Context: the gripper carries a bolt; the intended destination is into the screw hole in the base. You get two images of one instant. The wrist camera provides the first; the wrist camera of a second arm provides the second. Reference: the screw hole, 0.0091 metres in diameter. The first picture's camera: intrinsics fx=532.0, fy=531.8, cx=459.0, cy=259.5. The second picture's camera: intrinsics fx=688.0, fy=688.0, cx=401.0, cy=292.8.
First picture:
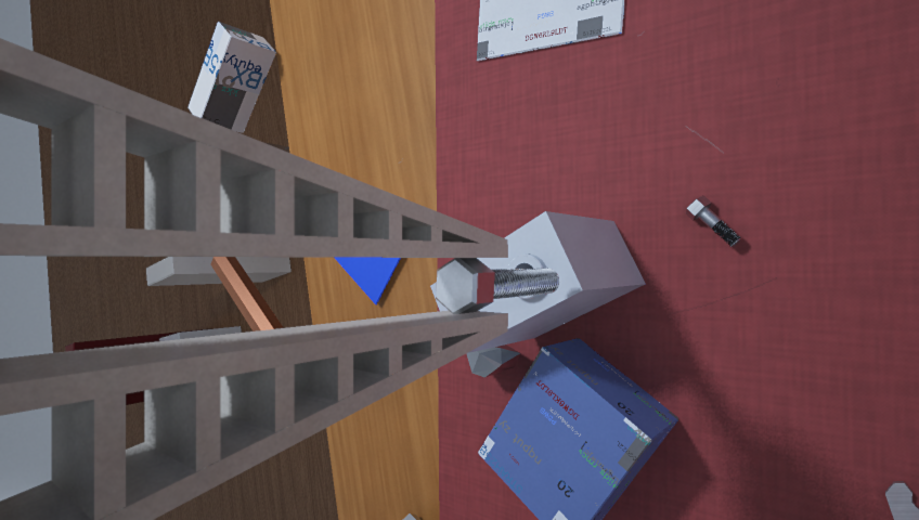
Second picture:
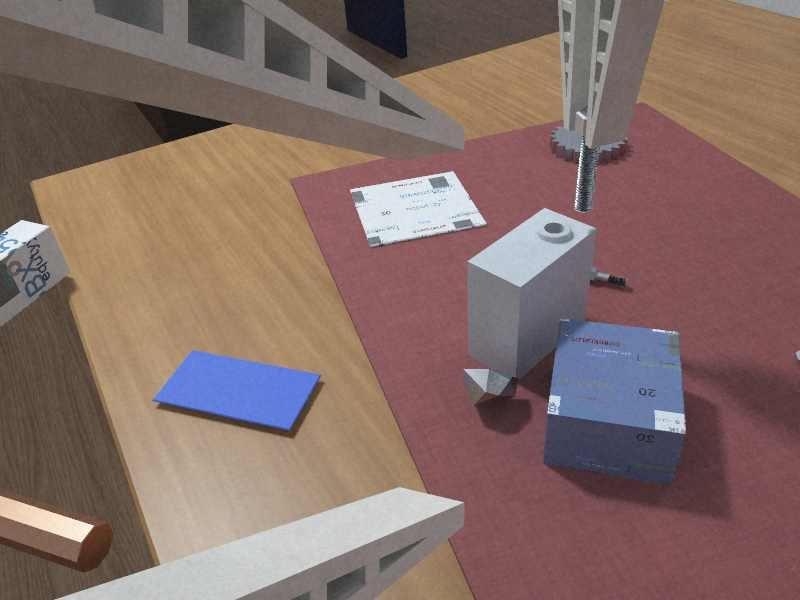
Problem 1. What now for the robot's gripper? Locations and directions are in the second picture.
Shift the bolt 1.17 cm left and 0.62 cm closer to the camera. Then guide it straight in.
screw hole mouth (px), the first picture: (524, 276)
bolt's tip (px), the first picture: (548, 280)
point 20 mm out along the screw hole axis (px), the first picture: (489, 278)
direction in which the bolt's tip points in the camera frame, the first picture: [0.62, 0.00, 0.78]
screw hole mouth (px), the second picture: (554, 228)
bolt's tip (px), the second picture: (583, 208)
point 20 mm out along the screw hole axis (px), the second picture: (557, 189)
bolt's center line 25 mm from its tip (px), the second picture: (588, 158)
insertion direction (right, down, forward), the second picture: [0.07, 0.78, 0.62]
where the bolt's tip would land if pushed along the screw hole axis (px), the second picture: (581, 222)
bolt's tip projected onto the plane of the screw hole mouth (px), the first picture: (560, 280)
